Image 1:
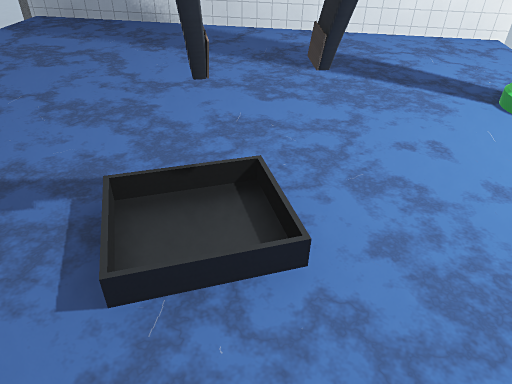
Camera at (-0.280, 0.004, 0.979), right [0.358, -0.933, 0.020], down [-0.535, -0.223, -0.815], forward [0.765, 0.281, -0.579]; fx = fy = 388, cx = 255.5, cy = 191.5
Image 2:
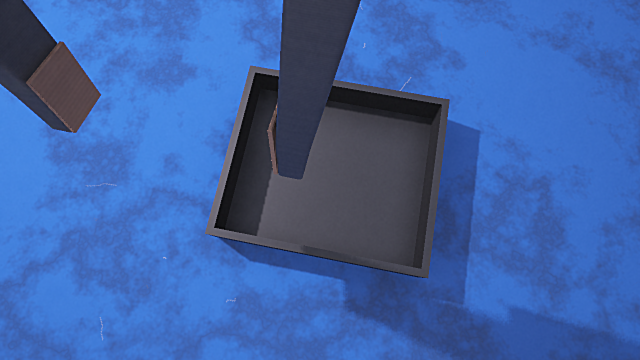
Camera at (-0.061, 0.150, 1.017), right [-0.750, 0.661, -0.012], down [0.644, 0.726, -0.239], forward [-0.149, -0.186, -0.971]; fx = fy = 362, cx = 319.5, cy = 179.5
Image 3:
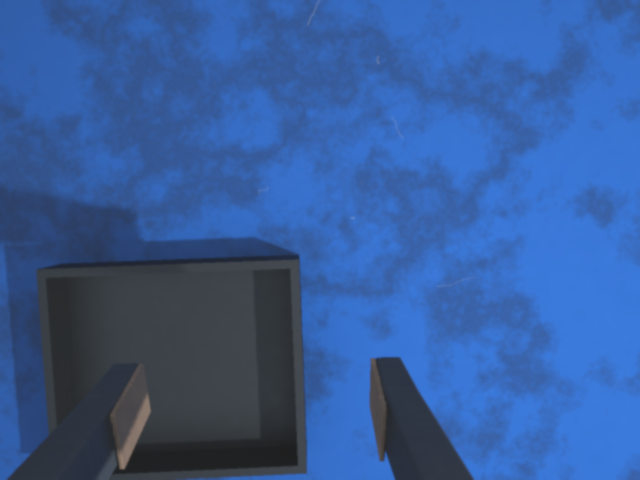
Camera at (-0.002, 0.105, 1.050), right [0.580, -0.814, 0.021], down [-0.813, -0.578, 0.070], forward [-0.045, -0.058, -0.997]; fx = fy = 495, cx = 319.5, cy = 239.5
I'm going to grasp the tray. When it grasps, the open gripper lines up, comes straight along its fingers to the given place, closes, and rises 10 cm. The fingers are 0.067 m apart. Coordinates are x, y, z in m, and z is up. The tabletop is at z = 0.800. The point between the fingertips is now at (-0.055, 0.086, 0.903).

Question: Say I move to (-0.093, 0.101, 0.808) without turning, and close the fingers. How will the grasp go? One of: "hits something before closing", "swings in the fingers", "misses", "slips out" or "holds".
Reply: hits something before closing

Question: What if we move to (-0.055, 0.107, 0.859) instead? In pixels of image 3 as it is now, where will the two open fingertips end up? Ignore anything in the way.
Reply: (139, 314) and (312, 310)

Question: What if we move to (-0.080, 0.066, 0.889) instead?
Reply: (169, 463) and (369, 457)

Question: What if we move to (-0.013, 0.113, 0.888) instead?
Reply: (167, 218) and (372, 214)

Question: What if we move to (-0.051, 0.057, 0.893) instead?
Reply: (238, 413) and (445, 408)

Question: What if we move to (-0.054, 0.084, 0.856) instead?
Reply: (191, 343) and (360, 339)

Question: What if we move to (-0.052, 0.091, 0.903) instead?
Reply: (137, 369) and (361, 364)
